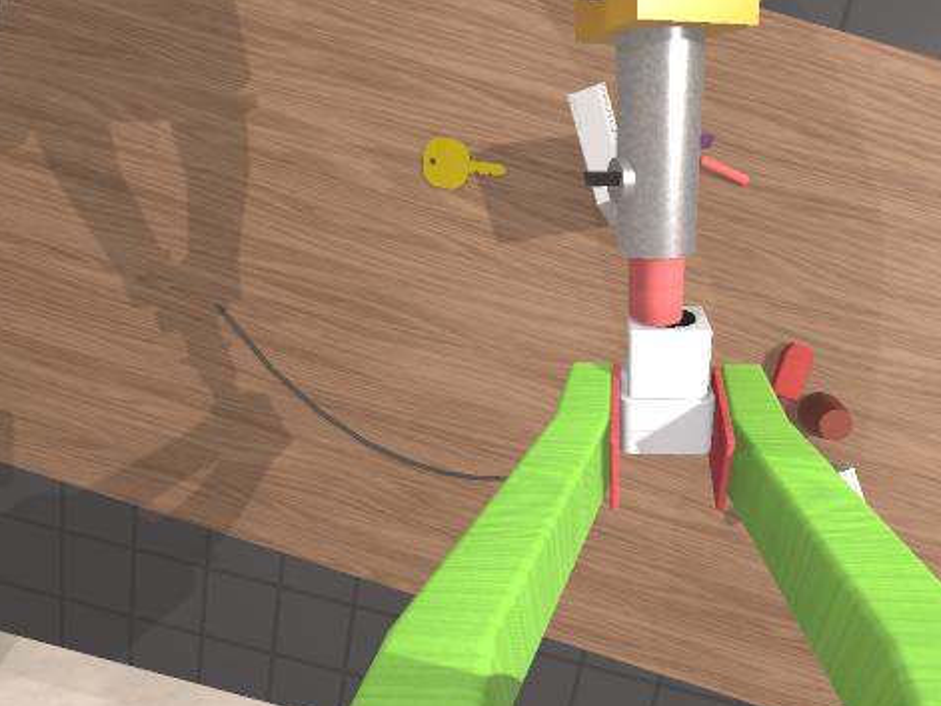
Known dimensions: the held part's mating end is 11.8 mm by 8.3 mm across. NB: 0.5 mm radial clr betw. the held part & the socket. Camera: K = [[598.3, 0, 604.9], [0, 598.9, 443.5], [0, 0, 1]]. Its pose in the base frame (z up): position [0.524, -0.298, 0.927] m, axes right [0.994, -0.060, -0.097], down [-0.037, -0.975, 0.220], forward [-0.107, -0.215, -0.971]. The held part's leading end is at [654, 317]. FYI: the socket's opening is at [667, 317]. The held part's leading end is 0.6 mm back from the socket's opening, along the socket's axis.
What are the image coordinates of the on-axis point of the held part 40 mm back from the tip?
[659, 65]

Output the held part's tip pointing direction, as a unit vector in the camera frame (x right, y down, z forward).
[0.02, 0.89, 0.46]

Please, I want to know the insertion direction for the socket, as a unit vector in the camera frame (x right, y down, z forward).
[0.00, 0.89, 0.46]

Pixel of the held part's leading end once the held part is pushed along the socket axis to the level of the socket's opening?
[654, 320]

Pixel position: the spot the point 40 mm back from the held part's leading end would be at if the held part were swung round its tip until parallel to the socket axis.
[663, 65]

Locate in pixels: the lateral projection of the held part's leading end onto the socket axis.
[667, 314]

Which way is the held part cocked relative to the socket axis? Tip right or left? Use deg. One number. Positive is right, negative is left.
+1

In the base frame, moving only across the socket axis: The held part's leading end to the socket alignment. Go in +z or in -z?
-z

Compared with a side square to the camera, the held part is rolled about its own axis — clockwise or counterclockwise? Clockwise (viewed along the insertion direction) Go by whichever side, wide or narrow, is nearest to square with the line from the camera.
counterclockwise

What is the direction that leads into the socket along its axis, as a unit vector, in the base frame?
[-0.08, -0.97, -0.25]

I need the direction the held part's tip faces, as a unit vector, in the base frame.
[-0.06, -0.97, -0.25]

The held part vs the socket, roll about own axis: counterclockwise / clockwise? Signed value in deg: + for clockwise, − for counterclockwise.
-25

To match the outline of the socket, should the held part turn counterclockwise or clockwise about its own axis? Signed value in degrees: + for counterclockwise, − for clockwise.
-25

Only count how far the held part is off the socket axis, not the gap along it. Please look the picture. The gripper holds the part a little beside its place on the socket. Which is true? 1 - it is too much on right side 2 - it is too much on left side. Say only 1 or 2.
2

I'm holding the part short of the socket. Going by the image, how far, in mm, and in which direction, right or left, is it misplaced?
2.4 mm, left

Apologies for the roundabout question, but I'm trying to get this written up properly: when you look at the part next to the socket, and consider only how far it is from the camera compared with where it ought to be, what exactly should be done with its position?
Move it farther from the camera

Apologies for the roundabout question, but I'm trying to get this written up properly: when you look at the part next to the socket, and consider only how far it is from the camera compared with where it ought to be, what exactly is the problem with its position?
It's too close to the camera

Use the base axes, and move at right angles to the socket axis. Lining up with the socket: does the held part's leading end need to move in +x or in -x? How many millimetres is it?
+x, 2.4 mm

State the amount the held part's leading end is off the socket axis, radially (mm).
3.5 mm
